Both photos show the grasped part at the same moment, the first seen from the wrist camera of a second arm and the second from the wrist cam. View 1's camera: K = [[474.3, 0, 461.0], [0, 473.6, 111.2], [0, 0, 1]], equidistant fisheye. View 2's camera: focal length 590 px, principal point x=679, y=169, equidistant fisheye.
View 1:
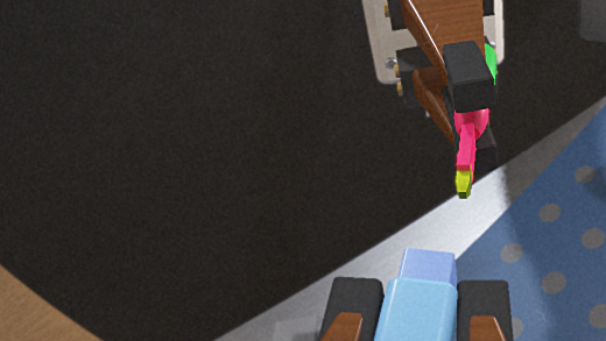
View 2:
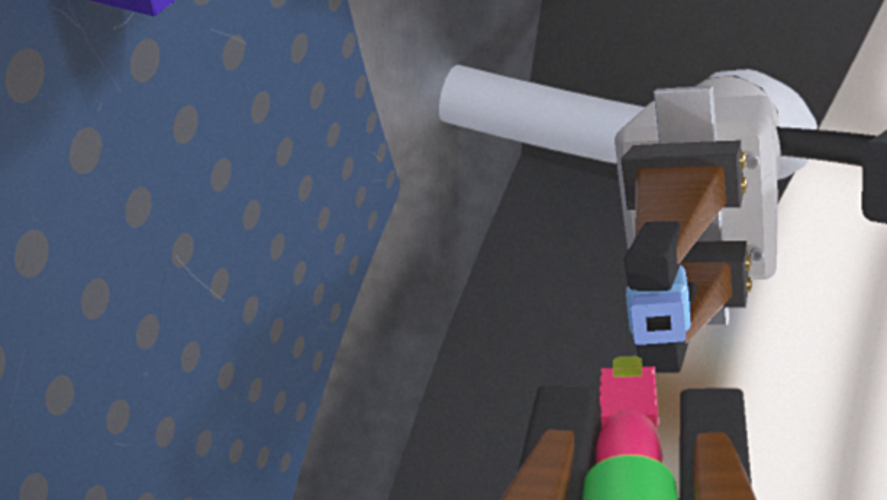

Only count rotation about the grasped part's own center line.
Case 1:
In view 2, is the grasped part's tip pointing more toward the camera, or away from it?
away
